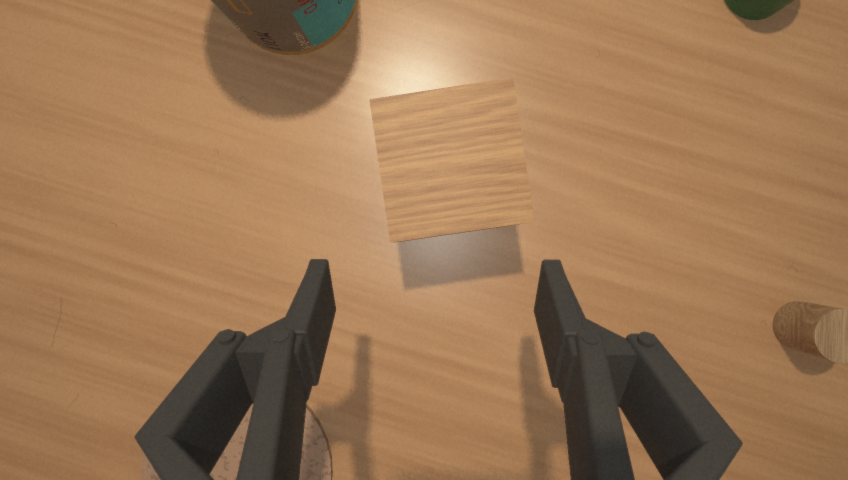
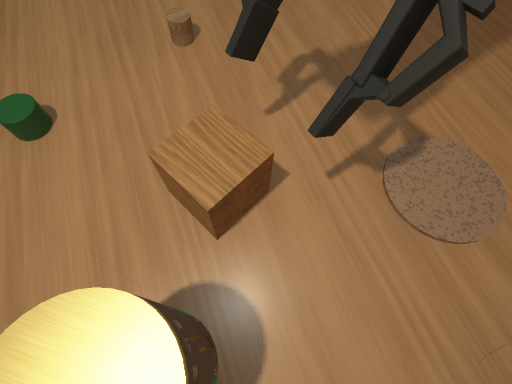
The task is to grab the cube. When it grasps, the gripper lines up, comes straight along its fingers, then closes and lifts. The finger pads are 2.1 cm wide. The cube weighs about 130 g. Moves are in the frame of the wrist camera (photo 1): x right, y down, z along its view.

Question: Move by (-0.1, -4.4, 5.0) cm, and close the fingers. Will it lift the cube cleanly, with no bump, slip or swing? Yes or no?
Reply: No

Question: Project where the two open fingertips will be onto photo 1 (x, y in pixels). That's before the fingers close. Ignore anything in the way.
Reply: (351, 178) and (508, 178)
